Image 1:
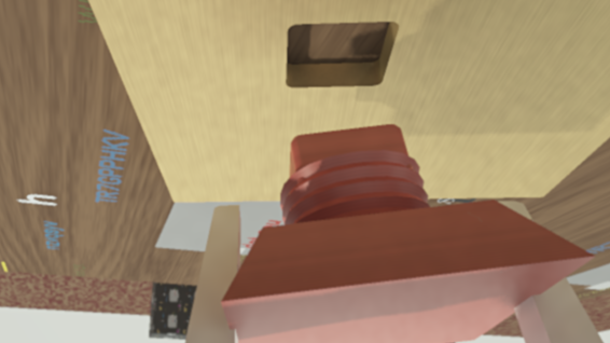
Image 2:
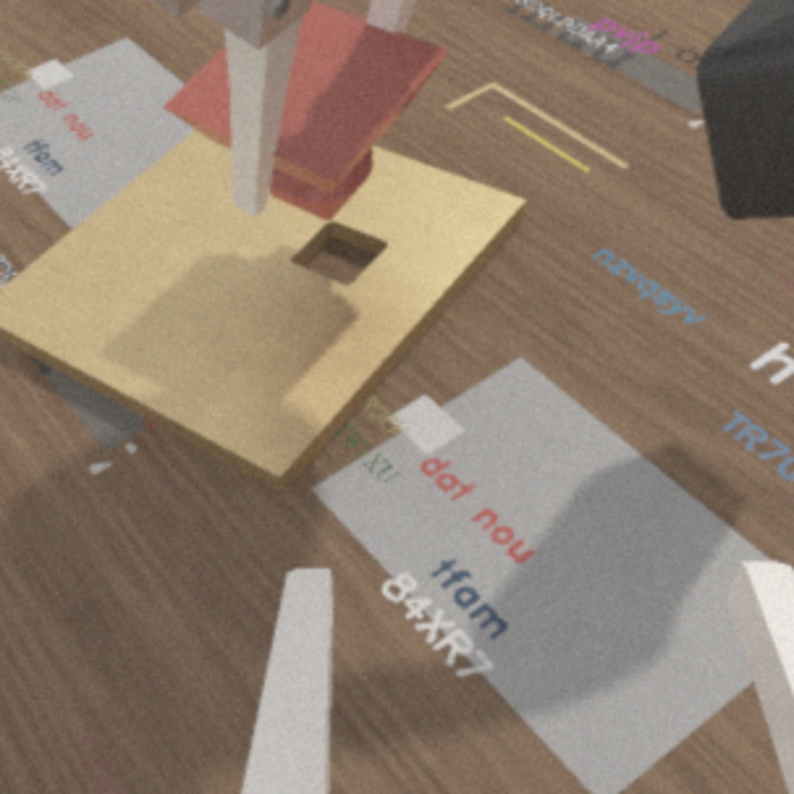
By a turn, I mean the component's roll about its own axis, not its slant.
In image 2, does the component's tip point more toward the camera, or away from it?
away
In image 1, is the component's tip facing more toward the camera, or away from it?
away
